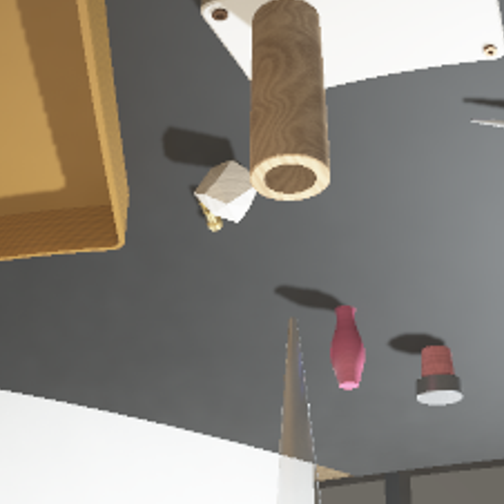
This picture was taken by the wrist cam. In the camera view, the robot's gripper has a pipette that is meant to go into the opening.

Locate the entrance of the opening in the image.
(290, 179)

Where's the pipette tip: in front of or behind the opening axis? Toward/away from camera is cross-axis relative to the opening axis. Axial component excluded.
In front

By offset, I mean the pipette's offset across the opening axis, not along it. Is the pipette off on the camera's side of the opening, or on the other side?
the camera's side

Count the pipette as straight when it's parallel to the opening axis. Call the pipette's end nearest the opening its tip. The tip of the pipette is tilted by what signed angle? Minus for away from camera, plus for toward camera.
-17°

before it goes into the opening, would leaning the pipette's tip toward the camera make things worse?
no

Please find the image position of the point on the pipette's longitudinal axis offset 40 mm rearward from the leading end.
(297, 470)

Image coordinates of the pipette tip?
(293, 319)
